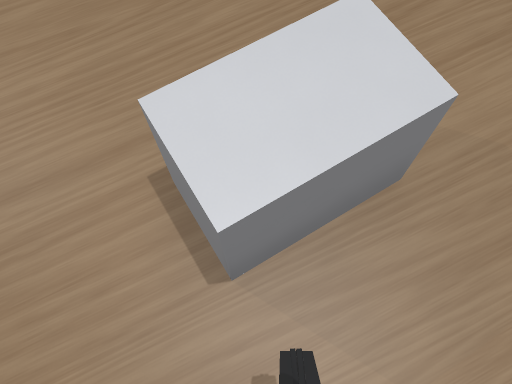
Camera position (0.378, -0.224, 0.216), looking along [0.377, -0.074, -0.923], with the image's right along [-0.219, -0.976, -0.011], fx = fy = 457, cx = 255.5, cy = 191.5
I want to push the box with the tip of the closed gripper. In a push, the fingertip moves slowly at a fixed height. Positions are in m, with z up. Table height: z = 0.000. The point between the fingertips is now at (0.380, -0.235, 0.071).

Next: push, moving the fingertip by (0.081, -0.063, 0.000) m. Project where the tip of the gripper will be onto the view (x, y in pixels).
(403, 101)

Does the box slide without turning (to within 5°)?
No
